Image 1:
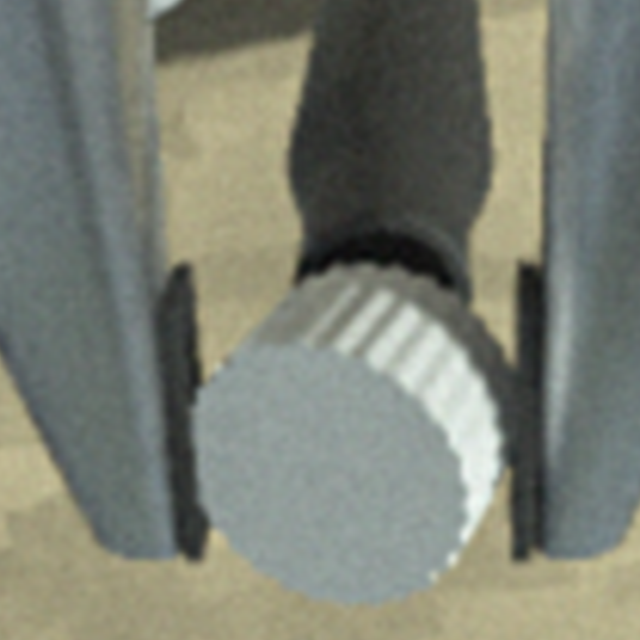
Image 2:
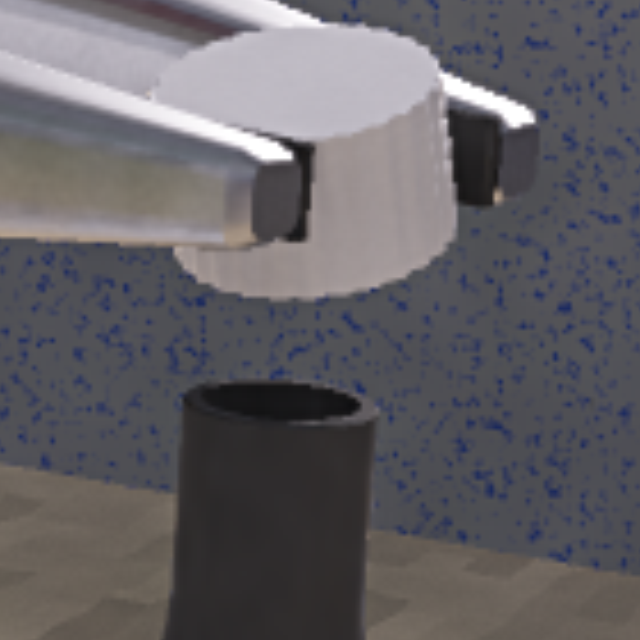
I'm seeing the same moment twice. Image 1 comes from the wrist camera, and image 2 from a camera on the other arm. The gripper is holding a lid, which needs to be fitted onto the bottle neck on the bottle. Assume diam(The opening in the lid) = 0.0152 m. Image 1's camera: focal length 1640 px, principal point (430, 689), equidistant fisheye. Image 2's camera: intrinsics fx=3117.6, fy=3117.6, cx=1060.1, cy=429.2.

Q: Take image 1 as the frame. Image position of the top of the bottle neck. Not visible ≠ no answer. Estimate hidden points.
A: (382, 297)

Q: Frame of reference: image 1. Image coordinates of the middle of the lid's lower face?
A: (387, 394)

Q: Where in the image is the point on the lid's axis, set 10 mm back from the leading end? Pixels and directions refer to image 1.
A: (335, 463)

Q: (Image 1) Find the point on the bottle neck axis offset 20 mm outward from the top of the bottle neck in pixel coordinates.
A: (374, 422)

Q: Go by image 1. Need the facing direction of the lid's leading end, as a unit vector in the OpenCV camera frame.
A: [0.33, -0.61, 0.73]

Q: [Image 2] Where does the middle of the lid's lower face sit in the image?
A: (317, 233)

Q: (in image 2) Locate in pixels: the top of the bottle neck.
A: (281, 400)

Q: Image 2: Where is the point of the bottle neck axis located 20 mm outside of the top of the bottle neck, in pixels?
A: (299, 136)

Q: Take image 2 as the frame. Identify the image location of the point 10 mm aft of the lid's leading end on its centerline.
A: (300, 110)

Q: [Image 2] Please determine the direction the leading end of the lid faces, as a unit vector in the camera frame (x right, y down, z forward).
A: [0.00, 0.86, 0.52]

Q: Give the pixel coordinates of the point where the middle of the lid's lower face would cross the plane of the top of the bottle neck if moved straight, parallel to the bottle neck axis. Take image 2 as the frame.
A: (305, 403)

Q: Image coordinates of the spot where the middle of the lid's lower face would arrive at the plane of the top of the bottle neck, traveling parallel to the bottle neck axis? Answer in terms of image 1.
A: (390, 315)

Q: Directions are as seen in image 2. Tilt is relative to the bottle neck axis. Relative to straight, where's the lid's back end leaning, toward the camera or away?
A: It's leaning toward the camera.

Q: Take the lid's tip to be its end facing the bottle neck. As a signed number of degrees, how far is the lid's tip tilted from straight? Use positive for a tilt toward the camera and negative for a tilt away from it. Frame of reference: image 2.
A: -16.1°

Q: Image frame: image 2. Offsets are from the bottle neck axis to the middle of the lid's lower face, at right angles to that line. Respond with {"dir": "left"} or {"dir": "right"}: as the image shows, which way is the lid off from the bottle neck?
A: {"dir": "right"}

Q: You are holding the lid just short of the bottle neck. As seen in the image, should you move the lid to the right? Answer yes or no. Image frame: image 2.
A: No

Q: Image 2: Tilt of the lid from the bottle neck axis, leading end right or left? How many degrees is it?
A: Right, 10.3°

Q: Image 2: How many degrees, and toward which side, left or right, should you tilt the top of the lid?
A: 10.3 degrees, right

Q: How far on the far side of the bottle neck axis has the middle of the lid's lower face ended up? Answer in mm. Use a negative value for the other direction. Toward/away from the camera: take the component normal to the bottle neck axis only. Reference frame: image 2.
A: 0

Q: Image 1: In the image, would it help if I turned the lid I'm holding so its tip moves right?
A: No
